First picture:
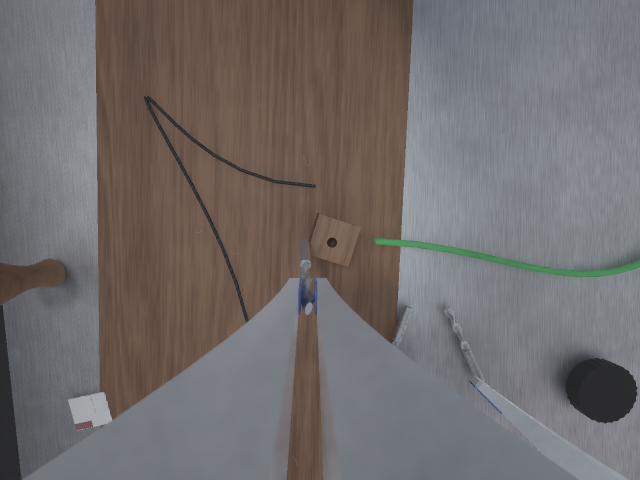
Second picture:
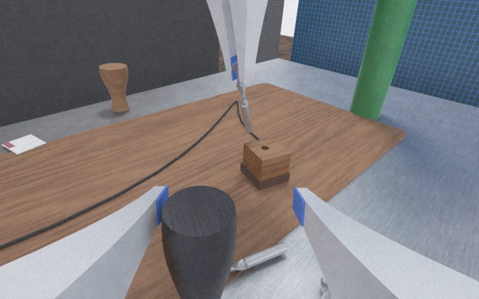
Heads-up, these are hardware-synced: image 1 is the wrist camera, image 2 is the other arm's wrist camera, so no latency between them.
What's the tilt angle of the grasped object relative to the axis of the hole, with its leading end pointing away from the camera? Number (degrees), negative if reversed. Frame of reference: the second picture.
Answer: 18
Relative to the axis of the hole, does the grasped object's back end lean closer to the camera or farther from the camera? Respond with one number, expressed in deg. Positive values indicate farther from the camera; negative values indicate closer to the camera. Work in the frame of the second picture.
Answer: -18
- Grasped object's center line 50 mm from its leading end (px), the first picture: [306, 280]
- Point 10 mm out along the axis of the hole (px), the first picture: [333, 243]
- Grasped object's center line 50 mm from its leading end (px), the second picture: [241, 88]
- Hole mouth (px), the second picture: [265, 147]
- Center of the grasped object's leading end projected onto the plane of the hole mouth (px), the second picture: [248, 139]
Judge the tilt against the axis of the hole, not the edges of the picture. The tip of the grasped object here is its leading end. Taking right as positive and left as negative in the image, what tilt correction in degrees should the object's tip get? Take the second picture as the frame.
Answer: -11°
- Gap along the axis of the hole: 9.7 mm
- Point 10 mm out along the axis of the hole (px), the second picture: [266, 138]
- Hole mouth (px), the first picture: [331, 242]
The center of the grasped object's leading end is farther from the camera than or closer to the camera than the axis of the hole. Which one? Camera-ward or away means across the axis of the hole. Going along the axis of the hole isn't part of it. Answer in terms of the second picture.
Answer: Farther
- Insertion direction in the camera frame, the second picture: [-0.05, 0.86, 0.52]
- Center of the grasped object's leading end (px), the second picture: [249, 130]
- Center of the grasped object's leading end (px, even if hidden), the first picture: [303, 242]
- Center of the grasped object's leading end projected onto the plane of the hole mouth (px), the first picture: [303, 242]
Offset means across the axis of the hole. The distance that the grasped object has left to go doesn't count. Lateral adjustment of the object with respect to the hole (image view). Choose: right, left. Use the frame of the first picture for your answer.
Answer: Right
